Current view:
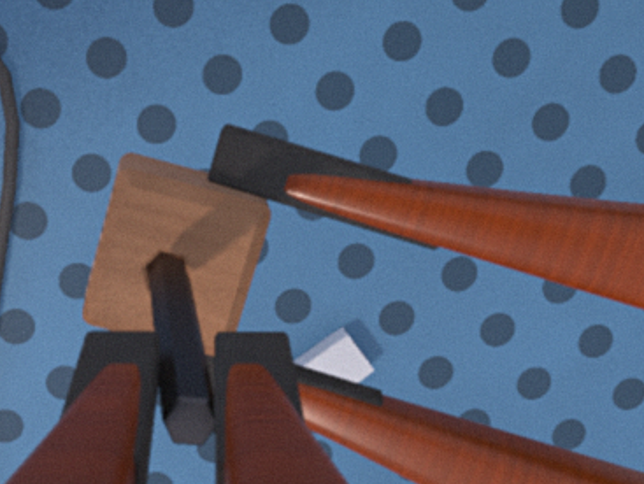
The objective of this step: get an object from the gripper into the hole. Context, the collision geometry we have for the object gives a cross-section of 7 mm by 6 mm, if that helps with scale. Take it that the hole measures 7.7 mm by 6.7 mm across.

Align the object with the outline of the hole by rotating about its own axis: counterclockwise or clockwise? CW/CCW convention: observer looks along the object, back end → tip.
Clockwise
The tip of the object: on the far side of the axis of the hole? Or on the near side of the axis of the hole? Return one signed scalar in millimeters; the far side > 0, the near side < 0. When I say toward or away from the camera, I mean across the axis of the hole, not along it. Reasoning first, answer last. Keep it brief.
Tip at (169,276), hole at (166,272)
Gap along the axis ≈ 5.5 mm
Pushed straight in, it lands at (168,266)
Its miss has a component of 6.1 px to the near side
Scale that way ≈ 5.6 px/mm
Offset = 6.1 / 5.6 = 1.1 mm
So: -1.1
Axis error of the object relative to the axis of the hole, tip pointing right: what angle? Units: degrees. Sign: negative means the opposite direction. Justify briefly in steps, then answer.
Tip at (169,276)
50 mm back along its center line: (184,381)
If it were straight, that would be at (172,390)
The difference has a component of 12.3 px right
At about 7.79 px/mm, that's 12.3 / 7.79 = 1.6 mm
Its back end leans asin(1.6 / 50) = 2° that way, so its tip points left
So: -2
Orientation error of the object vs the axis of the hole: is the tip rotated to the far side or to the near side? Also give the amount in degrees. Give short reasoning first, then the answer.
If it were straight, the object would be seen about 17° from end-on
It's seen about 16° from end-on
Its back end leans 17 - 16 = 1° to the near side, so its tip points to the far side
So: Far side, 1 degree
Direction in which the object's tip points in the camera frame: [-0.06, -0.32, 0.95]
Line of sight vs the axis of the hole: 17 degrees
